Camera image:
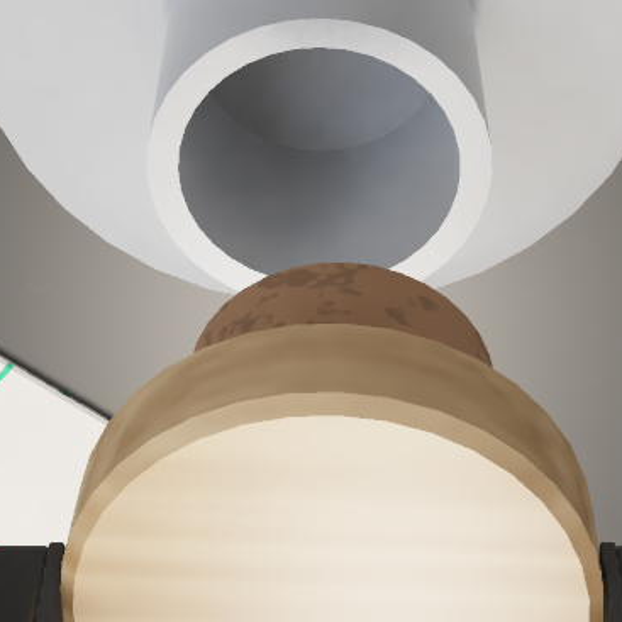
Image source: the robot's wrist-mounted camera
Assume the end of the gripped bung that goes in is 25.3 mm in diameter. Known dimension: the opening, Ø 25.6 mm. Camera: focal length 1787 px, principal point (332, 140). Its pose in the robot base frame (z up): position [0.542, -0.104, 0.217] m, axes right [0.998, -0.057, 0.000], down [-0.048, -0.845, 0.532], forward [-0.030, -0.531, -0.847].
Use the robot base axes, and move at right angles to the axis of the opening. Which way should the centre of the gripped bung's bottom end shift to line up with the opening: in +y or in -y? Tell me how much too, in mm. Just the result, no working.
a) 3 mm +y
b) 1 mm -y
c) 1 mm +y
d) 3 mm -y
c

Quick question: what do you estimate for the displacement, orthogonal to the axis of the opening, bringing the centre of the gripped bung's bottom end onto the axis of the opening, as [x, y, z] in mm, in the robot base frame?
[-1.8, 1.0, 0.0]

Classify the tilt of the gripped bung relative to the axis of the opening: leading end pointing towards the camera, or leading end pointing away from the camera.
Away

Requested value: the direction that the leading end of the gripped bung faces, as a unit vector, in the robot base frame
[0.03, -0.05, -1.00]

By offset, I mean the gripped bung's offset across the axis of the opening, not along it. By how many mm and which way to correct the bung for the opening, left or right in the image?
2 mm left

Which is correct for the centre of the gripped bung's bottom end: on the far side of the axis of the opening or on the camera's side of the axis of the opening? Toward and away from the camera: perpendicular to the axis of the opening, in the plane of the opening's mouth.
Far side

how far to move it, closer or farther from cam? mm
closer, 1 mm

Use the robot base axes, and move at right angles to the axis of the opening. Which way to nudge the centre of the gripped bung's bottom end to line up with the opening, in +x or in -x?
-x

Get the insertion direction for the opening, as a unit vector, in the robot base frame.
[0.00, 0.00, -1.00]

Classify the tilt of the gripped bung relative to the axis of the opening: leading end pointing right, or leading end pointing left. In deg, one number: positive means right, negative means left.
2
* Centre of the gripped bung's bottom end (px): (341, 391)
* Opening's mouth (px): (319, 170)
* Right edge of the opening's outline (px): (460, 171)
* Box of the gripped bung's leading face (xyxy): [189, 262, 495, 509]
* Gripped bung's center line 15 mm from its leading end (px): (334, 523)
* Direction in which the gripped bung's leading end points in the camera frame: [0.03, -0.49, 0.87]
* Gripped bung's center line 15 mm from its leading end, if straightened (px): (342, 531)
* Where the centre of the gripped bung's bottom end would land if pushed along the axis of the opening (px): (339, 179)
